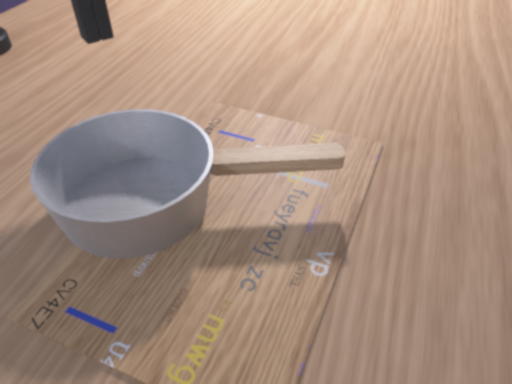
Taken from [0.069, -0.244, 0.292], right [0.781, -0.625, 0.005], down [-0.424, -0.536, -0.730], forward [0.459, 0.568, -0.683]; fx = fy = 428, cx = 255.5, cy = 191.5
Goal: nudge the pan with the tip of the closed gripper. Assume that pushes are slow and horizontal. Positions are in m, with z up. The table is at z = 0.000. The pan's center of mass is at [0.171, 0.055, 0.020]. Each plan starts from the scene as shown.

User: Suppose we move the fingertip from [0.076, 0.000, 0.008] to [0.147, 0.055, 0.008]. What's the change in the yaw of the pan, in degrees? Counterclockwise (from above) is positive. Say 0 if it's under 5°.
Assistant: -11

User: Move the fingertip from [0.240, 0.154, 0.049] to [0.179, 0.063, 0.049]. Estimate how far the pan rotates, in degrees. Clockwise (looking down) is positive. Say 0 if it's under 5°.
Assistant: 0

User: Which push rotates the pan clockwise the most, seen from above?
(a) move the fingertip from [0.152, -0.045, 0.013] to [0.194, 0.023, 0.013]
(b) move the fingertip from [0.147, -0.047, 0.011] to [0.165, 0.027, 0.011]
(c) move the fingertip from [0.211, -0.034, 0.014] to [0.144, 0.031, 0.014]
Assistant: (c)

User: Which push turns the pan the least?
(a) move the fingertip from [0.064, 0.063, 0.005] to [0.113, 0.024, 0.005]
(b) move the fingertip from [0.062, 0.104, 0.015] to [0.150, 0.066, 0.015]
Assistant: (b)

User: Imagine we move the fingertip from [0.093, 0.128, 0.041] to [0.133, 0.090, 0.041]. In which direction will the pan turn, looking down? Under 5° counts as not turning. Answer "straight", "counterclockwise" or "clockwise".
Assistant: straight
